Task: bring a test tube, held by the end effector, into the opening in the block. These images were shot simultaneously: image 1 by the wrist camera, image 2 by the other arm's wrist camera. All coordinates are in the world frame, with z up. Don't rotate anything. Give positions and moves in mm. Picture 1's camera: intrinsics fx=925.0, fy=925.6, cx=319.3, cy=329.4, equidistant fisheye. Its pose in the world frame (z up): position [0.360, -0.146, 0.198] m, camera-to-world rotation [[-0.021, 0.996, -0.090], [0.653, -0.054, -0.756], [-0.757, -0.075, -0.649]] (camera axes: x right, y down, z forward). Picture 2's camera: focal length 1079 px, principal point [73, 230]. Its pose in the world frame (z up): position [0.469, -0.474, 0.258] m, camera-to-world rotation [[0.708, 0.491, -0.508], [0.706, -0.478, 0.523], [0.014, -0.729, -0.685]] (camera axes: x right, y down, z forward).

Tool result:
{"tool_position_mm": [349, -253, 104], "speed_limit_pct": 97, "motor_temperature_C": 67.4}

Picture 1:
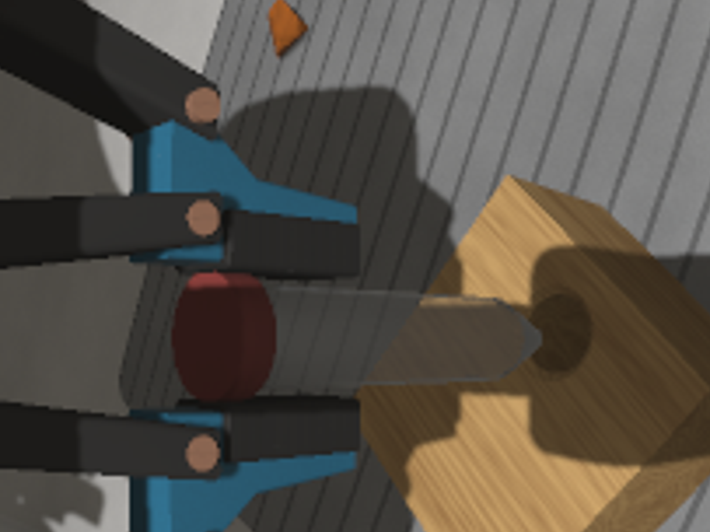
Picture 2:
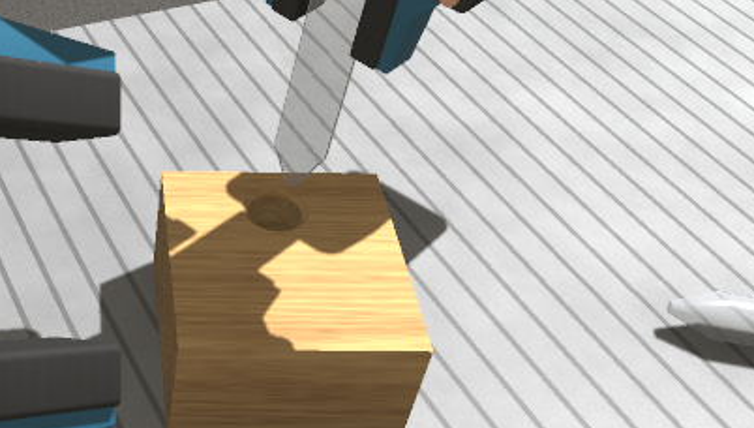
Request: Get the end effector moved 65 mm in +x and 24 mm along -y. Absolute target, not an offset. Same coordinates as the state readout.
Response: [414, -277, 104]
